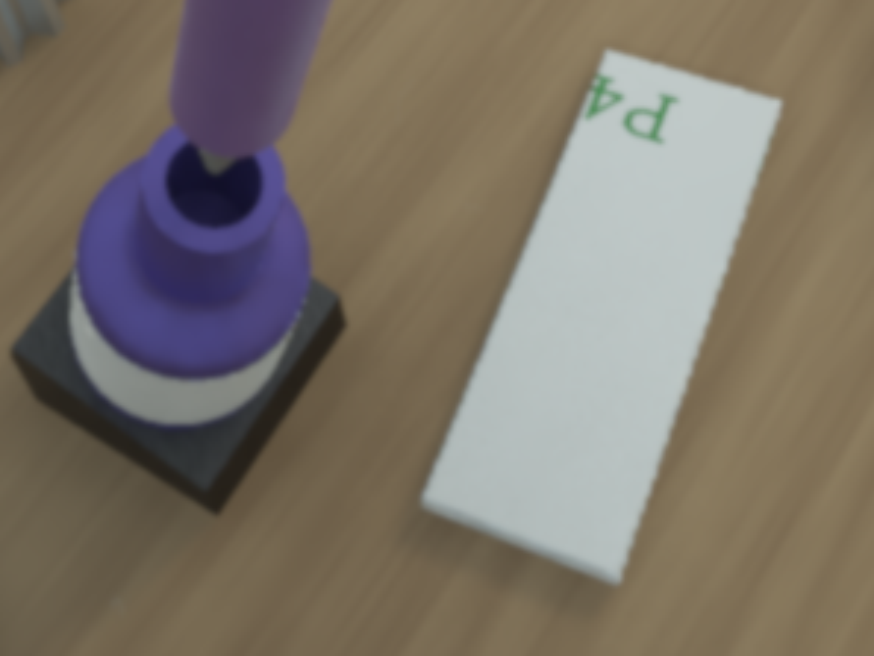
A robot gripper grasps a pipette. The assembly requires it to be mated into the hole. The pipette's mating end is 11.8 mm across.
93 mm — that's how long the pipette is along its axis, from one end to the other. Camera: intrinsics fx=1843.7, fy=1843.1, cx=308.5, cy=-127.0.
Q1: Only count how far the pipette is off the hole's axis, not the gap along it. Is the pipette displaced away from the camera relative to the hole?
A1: Yes
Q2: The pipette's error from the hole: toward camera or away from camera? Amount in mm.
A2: Away from camera, 2 mm.
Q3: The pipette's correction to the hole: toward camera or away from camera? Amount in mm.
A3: Toward camera, 2 mm.
